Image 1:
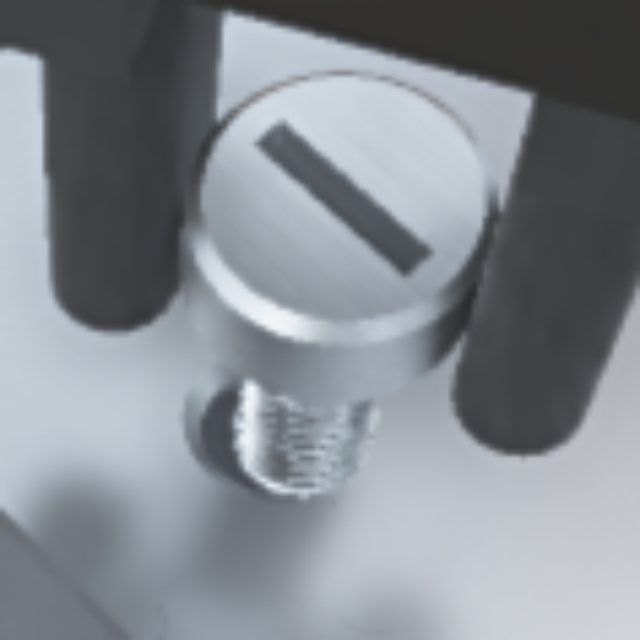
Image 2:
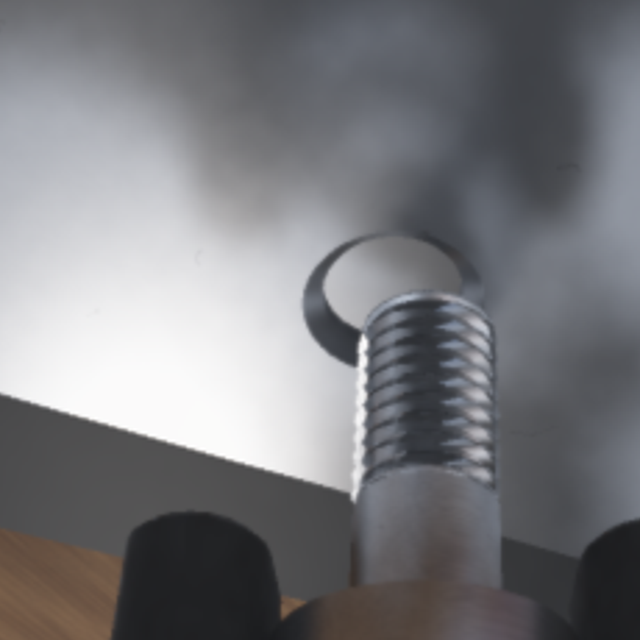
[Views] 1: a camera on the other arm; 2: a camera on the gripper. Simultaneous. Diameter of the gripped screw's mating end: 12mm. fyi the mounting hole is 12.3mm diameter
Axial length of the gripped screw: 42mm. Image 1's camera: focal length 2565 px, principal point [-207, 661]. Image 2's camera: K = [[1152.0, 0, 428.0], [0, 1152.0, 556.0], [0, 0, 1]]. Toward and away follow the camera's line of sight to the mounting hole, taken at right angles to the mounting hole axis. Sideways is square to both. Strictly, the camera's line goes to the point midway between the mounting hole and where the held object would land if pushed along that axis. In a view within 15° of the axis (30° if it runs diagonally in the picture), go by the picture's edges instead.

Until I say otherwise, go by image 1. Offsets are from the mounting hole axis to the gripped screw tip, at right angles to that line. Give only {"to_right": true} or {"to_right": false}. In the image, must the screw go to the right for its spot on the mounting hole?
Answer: {"to_right": false}
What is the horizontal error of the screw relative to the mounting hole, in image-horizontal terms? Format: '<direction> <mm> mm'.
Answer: right 2.9 mm
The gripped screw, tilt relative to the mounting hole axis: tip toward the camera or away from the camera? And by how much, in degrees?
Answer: 7° away
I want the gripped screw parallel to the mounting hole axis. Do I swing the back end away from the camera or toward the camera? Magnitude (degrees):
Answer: 7° away
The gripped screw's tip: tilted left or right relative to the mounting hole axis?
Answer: Right
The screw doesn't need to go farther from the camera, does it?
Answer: Yes, it does.
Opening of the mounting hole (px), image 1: [271, 423]
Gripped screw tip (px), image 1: [301, 438]
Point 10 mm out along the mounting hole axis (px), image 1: [291, 364]
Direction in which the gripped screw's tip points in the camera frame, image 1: [0.11, 0.34, 0.93]
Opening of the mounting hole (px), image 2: [393, 306]
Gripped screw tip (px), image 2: [428, 333]
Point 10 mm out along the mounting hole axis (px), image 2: [398, 388]
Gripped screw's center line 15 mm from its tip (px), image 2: [426, 476]
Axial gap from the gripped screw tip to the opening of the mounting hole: 1.8 mm
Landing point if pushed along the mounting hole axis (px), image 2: [427, 319]
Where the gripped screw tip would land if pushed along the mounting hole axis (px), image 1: [297, 448]
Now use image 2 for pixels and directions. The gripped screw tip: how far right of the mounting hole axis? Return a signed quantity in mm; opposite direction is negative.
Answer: 2.8
